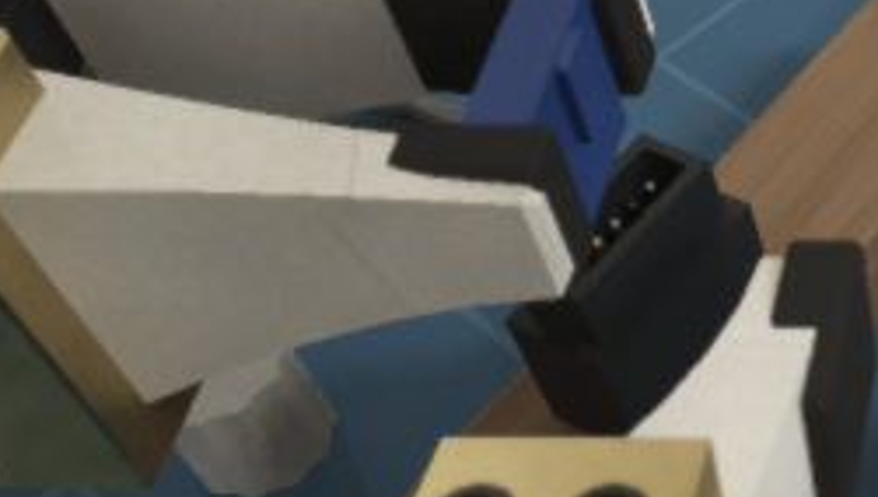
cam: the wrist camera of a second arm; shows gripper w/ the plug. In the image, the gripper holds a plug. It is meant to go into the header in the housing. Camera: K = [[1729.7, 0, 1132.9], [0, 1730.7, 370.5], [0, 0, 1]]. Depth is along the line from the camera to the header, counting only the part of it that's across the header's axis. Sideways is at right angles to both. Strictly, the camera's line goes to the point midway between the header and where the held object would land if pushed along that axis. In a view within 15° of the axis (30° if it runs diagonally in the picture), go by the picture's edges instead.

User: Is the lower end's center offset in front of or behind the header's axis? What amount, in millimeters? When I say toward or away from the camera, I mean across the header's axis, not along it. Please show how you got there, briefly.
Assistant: Lower end at (579, 184), header at (611, 213)
Gap along the axis ≈ 15.1 mm
Pushed straight in, it lands at (621, 285)
Its miss has a component of 71.0 px toward the viewer
Scale that way ≈ 7.03 px/mm
Offset = 71.0 / 7.03 = 10.1 mm
So: In front, 10.1 mm

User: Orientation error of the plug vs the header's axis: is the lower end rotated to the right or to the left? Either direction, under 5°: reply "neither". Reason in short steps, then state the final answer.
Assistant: Lower end at (579, 184)
10 mm back along its center line: (549, 106)
If it were straight, that would be at (548, 109)
The difference has a component of 1.7 px to the right
At about 11.41 px/mm, that's 1.7 / 11.41 = 0.1 mm
Its rear end leans asin(0.1 / 10) = 1° that way, so its lower end points to the left
So: neither

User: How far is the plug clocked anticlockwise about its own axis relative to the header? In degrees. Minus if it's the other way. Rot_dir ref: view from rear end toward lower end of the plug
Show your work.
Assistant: Across its lower end, its midline runs from (551, 184) to (607, 185)
Matched to the header, that would run from (557, 175) to (601, 194)
So it's rolled about 26° anticlockwise
So: 26

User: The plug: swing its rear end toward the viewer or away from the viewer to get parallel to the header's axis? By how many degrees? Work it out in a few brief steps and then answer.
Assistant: Lower end at (579, 184)
10 mm back along its center line: (549, 106)
If it were straight, that would be at (548, 109)
The difference has a component of 2.4 px away from the viewer
At about 7.52 px/mm, that's 2.4 / 7.52 = 0.3 mm
Its rear end leans asin(0.3 / 10) = 2° that way, so its lower end points toward the viewer
So: Toward, 2°

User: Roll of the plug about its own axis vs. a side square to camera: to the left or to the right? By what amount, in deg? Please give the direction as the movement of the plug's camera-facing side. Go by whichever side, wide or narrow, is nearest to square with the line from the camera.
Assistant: Left, 28°
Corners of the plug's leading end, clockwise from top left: (574, 118), (629, 119), (584, 255), (525, 253)
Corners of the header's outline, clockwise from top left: (643, 146), (688, 165), (576, 284), (530, 262)
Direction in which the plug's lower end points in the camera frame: [0.03, 0.62, 0.78]
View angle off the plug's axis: 48°
